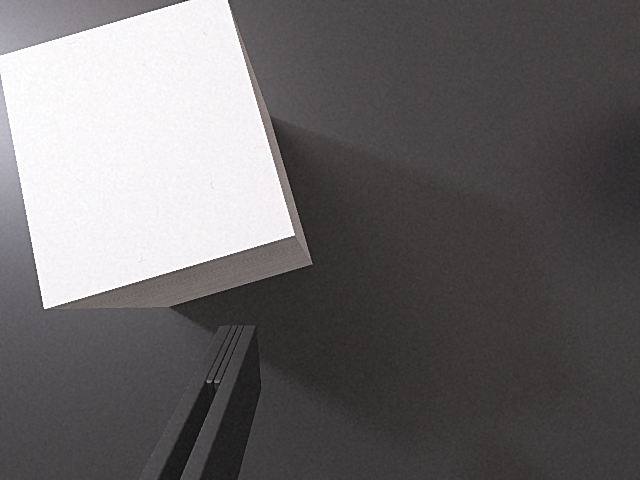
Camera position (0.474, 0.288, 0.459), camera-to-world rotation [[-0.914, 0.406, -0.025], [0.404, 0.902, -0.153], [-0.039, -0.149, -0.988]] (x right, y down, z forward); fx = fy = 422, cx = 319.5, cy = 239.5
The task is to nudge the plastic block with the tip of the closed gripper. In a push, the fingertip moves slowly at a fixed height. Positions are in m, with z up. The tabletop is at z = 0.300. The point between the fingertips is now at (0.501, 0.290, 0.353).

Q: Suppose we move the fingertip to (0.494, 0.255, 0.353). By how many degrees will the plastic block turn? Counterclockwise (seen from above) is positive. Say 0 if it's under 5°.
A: 10

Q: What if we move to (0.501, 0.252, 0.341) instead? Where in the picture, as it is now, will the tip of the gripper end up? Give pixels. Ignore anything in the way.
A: (199, 224)
